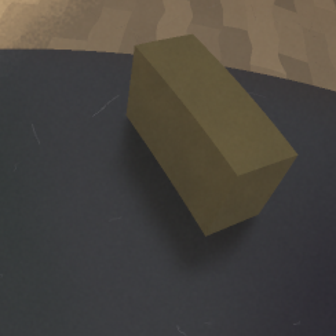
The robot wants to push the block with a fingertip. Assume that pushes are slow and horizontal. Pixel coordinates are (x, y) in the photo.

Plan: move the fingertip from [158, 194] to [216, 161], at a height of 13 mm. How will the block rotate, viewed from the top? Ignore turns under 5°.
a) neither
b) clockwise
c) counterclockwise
c
